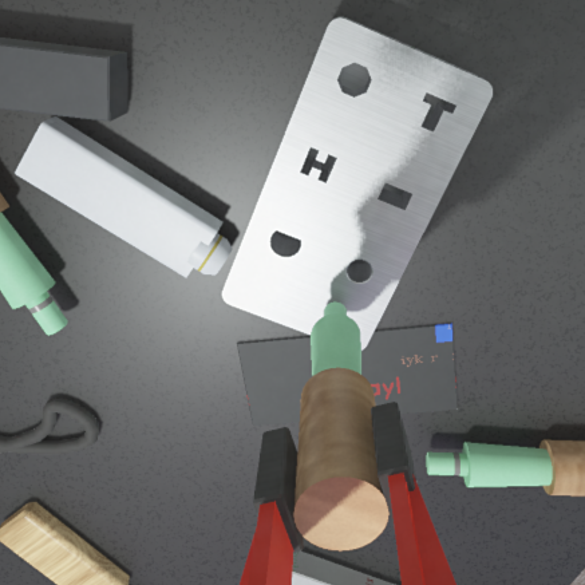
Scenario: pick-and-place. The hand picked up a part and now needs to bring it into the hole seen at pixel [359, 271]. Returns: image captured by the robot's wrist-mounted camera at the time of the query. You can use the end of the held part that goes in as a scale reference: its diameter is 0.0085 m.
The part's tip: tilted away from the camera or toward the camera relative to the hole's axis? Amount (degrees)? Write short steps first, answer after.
If it were straight, the part would be seen about 30° from end-on
It's seen about 29° from end-on
Its tail end leans 30 - 29 = 1° toward the camera, so its tip points away from the camera
Final answer: away, 1°
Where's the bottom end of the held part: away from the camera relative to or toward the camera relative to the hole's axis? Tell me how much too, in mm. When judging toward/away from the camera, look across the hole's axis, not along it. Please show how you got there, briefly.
Tip at [335, 312], hole at [359, 271]
Gap along the axis ≈ 2.4 mm
Pushed straight in, it lands at [335, 308]
Its miss has a component of 37.6 px away from the camera
Scale that way ≈ 2.49 px/mm
Offset = 37.6 / 2.49 = 15.1 mm
Final answer: away, 15.1 mm
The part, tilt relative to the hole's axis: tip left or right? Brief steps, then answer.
Tip at [335, 312]
50 mm back along its center line: [337, 401]
If it were straight, that would be at [330, 401]
The difference has a component of 7.7 px right
At about 3.57 px/mm, that's 7.7 / 3.57 = 2.2 mm
Its tail end leans asin(2.2 / 50) = 3° that way, so its tip points left
Final answer: left
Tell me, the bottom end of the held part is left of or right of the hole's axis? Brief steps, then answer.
Tip at [335, 312], hole at [359, 271]
Gap along the axis ≈ 2.4 mm
Pushed straight in, it lands at [335, 308]
Its miss has a component of 23.6 px left
Scale that way ≈ 2.78 px/mm
Offset = 23.6 / 2.78 = 8.5 mm
Final answer: left
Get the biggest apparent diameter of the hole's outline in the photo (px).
25 px
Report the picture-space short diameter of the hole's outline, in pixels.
23 px
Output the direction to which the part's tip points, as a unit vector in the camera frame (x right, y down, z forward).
[-0.02, -0.32, 0.95]
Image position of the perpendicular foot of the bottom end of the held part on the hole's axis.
[359, 274]
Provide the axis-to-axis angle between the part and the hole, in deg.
2°
